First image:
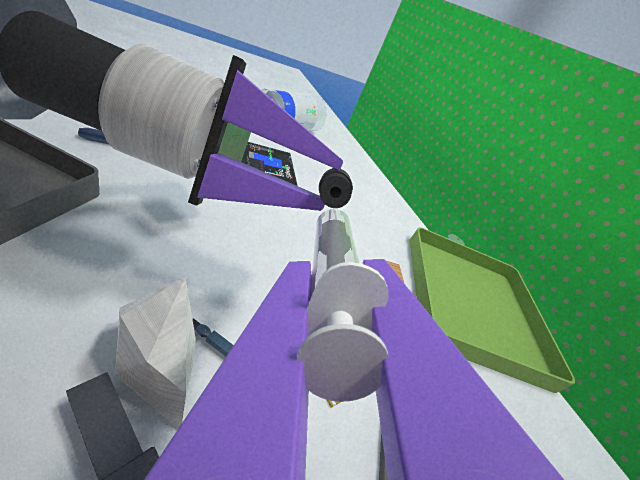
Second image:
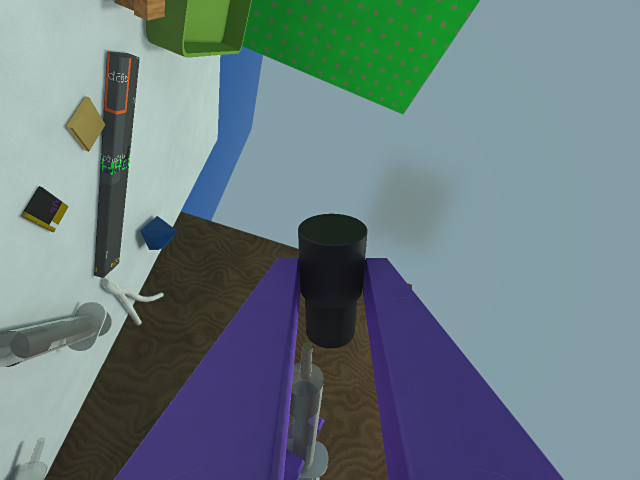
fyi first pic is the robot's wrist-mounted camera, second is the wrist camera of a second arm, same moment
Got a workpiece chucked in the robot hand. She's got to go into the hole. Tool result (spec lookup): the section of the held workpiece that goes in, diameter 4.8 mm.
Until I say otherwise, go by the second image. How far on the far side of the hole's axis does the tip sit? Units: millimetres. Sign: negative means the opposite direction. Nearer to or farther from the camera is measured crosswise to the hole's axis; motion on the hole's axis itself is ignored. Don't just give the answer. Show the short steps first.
Tip at (307, 346), hole at (330, 329)
Gap along the axis ≈ 11.1 mm
Pushed straight in, it lands at (306, 324)
Its miss has a component of 4.6 px away from the camera
Scale that way ≈ 2.02 px/mm
Offset = 4.6 / 2.02 = 2.3 mm
Answer: 2.3
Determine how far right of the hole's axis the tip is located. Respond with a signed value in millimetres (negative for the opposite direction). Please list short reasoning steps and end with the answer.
Tip at (307, 346), hole at (330, 329)
Gap along the axis ≈ 11.1 mm
Pushed straight in, it lands at (306, 324)
Its miss has a component of 23.5 px left
Scale that way ≈ 2.78 px/mm
Offset = 23.5 / 2.78 = 8.5 mm
Answer: -8.5
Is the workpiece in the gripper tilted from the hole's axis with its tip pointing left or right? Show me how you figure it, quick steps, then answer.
Tip at (307, 346)
50 mm back along its center line: (301, 416)
If it were straight, that would be at (309, 424)
The difference has a component of 7.8 px left
At about 2.17 px/mm, that's 7.8 / 2.17 = 3.6 mm
Its back end leans asin(3.6 / 50) = 4° that way, so its tip points right
Answer: right
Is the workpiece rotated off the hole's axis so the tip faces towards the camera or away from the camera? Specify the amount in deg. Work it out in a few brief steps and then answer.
Tip at (307, 346)
50 mm back along its center line: (301, 416)
If it were straight, that would be at (309, 424)
The difference has a component of 7.1 px away from the camera
At about 2.14 px/mm, that's 7.1 / 2.14 = 3.3 mm
Its back end leans asin(3.3 / 50) = 4° that way, so its tip points towards the camera
Answer: towards, 4°
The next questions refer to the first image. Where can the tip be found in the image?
(332, 212)
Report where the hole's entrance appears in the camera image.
(335, 192)
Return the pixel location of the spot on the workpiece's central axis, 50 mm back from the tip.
(335, 252)
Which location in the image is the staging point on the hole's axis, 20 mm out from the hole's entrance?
(335, 198)
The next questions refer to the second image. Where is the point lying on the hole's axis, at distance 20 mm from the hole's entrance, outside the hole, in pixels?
(329, 367)
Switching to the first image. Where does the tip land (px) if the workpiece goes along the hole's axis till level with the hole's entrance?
(332, 208)
